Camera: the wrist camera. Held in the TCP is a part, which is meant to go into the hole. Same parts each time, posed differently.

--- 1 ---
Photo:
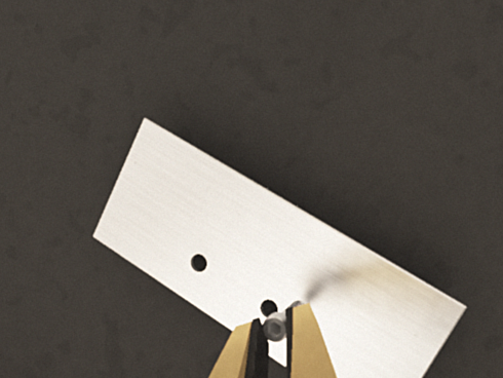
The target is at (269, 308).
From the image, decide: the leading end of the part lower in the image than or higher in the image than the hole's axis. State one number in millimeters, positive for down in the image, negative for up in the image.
-2.8
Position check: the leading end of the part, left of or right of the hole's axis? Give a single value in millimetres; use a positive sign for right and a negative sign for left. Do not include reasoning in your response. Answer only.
10.0
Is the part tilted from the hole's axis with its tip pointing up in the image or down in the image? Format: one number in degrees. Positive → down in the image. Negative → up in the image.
2
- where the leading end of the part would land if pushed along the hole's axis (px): (303, 302)
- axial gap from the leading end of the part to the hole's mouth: 4.9 mm

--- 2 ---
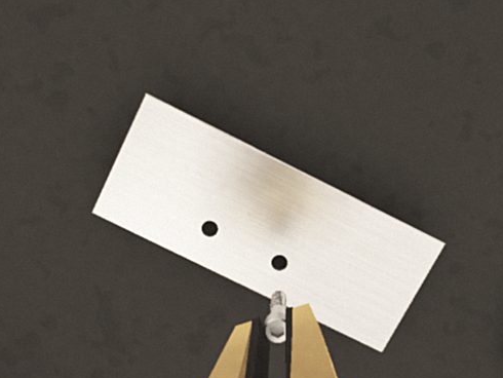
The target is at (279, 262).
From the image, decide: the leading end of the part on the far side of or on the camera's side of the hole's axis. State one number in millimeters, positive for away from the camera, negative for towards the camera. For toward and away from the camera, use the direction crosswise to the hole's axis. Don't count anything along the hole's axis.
0.0
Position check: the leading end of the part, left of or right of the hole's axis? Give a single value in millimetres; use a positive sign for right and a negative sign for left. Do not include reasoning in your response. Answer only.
0.0
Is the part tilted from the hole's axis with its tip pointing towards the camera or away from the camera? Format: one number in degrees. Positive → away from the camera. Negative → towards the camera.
0
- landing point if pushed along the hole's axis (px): (279, 262)
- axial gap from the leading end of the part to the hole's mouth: 28.8 mm

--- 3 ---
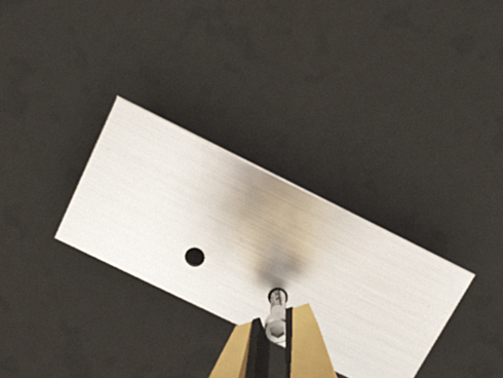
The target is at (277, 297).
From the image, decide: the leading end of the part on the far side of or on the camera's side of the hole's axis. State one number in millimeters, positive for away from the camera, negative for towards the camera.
-0.1
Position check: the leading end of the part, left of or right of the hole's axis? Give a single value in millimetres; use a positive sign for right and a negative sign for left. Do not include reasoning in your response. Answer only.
0.1
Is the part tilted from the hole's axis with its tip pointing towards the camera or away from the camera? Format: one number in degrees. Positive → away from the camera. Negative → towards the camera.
0
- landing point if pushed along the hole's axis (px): (278, 296)
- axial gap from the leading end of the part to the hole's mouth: 0.1 mm

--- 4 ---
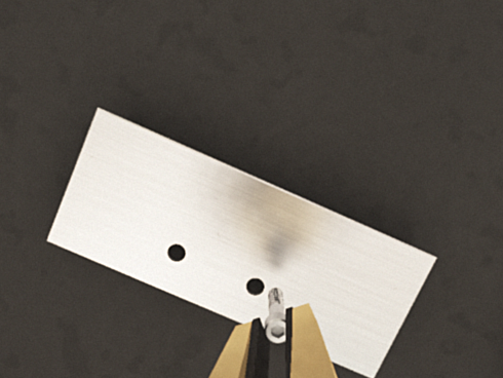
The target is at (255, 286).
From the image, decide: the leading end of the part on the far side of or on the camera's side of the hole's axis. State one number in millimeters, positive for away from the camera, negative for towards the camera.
-3.0
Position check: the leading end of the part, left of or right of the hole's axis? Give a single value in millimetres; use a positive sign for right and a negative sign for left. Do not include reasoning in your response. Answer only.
5.7
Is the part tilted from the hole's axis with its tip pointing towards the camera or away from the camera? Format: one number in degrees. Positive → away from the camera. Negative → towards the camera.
-3
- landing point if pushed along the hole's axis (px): (276, 278)
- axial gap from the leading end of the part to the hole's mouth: 11.9 mm
